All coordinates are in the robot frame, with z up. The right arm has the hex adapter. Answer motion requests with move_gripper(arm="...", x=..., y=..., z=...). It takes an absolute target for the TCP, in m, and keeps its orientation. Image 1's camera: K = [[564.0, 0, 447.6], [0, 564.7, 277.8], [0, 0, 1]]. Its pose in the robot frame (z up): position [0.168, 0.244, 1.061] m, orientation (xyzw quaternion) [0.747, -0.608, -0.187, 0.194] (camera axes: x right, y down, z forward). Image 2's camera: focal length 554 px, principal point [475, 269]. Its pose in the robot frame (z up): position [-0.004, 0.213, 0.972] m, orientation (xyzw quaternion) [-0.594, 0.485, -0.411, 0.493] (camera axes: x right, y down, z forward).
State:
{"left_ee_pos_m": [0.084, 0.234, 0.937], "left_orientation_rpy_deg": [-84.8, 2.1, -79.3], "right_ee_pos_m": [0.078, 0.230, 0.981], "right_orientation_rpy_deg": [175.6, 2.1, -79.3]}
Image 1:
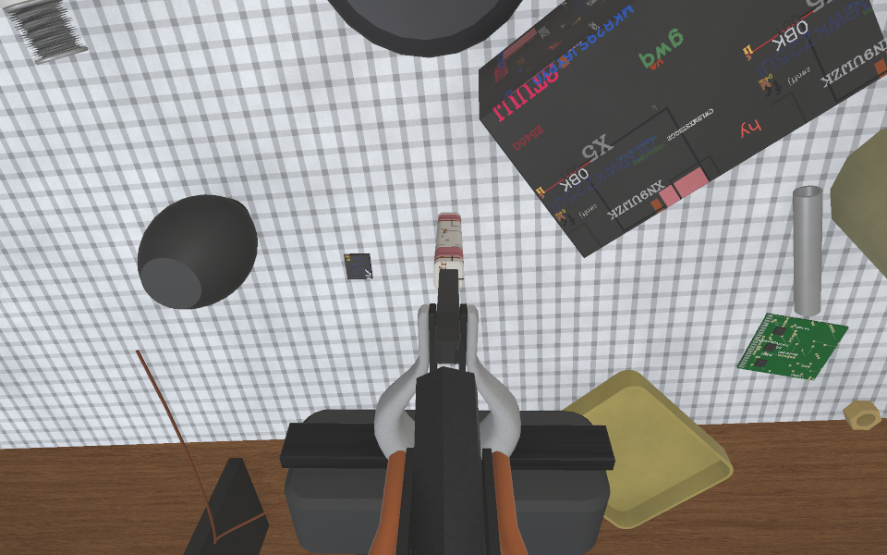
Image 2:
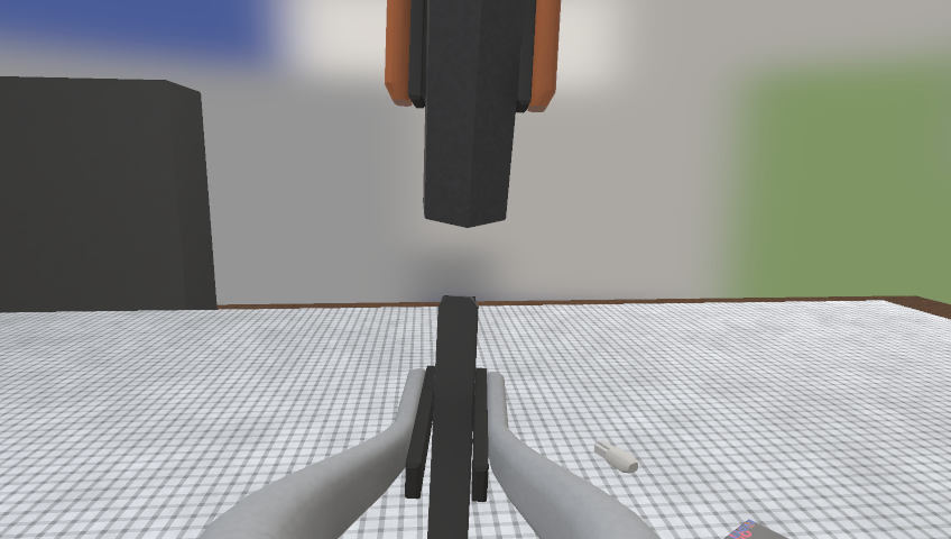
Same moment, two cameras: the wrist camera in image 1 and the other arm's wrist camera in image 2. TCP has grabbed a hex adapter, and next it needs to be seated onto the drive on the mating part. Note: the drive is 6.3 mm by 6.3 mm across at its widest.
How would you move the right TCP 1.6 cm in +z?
move_gripper(arm="right", x=0.078, y=0.230, z=0.997)
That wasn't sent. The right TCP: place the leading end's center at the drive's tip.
move_gripper(arm="right", x=0.075, y=0.230, z=0.968)
